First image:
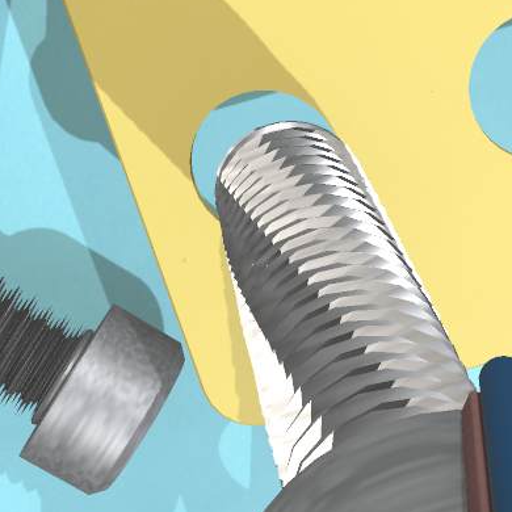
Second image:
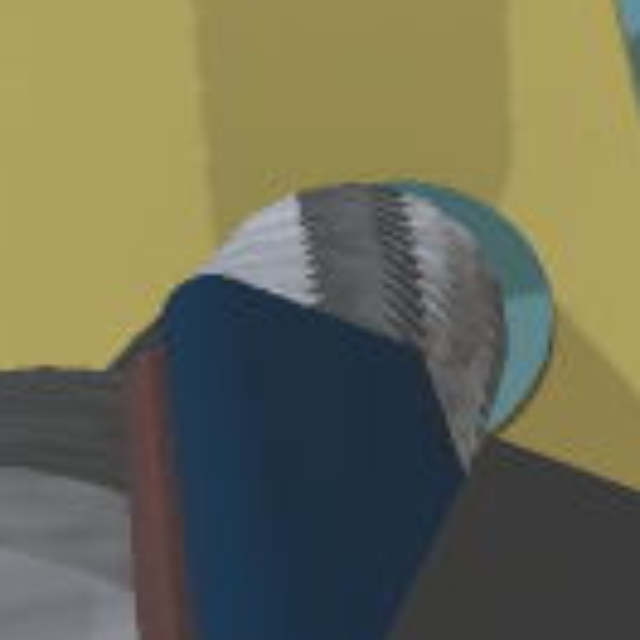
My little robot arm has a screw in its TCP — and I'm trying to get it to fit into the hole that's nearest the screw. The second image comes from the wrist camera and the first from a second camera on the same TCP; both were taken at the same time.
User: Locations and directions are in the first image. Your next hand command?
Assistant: Swing the screw's tail end 11° left and 8° up in the image, pivoting on its tip. Shift the screw 3 mm left and 2 mm up in the image. Then slide it straight in.
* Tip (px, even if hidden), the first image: (288, 188)
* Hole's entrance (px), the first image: (266, 165)
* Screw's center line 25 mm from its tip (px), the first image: (318, 268)
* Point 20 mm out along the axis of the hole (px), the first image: (254, 202)
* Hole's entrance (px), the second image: (399, 328)
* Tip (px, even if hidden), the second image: (356, 328)
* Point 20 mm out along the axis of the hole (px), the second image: (424, 443)
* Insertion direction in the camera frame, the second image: [0.05, -0.27, 0.96]
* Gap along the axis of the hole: 5 mm
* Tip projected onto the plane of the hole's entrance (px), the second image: (351, 300)
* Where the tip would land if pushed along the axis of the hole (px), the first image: (290, 179)
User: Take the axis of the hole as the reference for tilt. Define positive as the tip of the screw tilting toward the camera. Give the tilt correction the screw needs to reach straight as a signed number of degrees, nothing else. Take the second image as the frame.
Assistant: 10
